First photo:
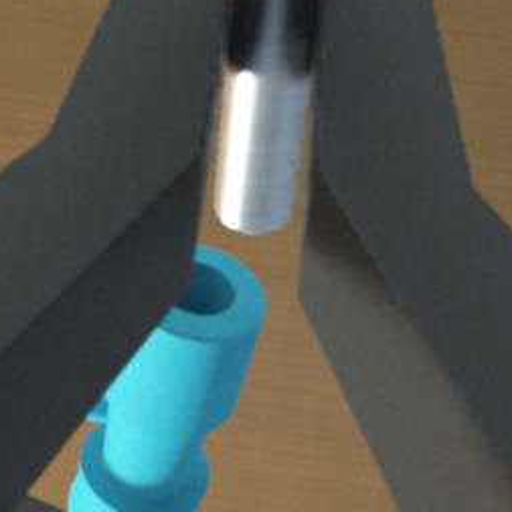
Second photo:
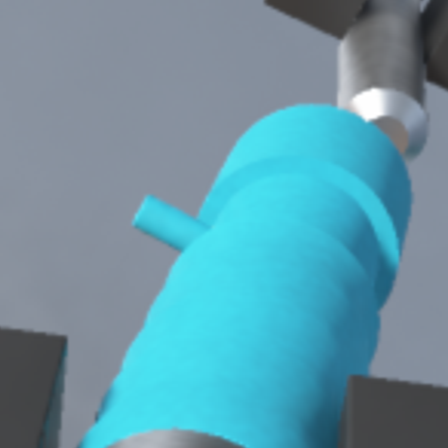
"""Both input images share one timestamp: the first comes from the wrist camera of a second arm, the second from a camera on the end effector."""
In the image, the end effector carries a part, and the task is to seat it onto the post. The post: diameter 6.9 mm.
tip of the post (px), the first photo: (252, 219)
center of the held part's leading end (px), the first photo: (196, 287)
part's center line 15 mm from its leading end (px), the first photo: (162, 406)
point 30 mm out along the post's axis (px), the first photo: (226, 454)
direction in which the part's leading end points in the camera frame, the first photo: [0.24, -0.88, -0.42]
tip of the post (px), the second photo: (382, 139)
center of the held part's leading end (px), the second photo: (316, 196)
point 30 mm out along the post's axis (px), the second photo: (385, 346)
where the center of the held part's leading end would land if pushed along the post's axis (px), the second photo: (319, 134)
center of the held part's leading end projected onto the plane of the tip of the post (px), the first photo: (203, 200)
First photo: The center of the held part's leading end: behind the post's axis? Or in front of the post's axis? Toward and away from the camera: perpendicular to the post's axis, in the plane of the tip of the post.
behind
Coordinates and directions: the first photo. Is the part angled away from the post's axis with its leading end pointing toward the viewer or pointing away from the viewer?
away
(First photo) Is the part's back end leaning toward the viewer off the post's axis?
yes
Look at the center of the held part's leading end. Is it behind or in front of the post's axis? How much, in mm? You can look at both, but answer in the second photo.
0.4 mm in front
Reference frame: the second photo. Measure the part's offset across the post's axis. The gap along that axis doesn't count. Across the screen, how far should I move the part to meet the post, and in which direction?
4.7 mm to the right
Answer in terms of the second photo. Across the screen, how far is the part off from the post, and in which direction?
4.7 mm to the left
